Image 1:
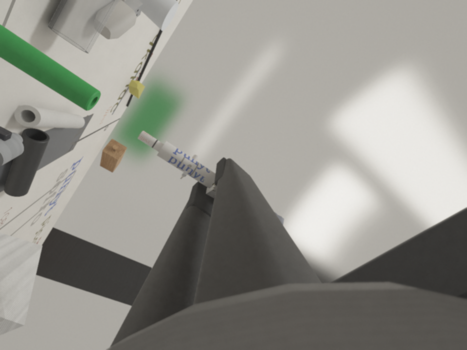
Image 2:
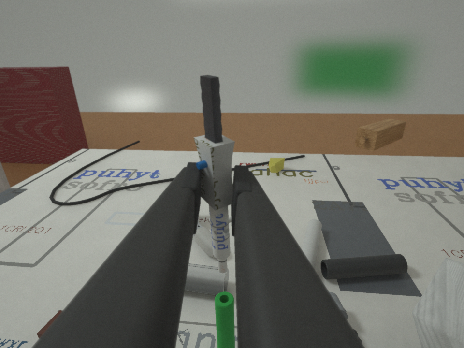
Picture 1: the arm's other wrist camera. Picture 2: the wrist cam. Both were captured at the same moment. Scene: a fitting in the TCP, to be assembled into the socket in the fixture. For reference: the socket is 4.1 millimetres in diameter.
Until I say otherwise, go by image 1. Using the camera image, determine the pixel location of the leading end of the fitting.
[140, 134]
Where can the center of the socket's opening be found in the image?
[94, 101]
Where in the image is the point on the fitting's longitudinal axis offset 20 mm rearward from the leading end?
[186, 164]
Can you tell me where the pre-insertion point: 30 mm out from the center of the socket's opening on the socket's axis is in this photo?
[169, 150]
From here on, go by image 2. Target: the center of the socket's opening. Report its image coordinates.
[224, 298]
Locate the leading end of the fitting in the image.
[223, 269]
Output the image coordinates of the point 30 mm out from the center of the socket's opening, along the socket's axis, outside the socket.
[222, 242]
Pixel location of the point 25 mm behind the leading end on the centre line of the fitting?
[219, 218]
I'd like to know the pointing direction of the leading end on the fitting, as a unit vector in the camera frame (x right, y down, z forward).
[0.04, 0.89, 0.45]
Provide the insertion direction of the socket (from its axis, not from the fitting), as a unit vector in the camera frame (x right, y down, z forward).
[0.02, 0.91, 0.41]
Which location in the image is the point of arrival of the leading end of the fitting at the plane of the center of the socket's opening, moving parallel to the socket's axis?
[224, 302]
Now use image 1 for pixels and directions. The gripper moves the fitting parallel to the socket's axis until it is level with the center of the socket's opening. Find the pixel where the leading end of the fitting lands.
[91, 102]
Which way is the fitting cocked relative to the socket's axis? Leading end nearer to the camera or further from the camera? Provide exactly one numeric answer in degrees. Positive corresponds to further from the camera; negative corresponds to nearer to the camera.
+3
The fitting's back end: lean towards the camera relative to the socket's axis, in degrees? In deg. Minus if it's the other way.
+3
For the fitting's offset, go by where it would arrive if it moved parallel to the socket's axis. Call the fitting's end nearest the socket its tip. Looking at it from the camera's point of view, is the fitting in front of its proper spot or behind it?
front
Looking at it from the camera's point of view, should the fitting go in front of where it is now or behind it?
behind
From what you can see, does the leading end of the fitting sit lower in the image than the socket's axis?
Yes
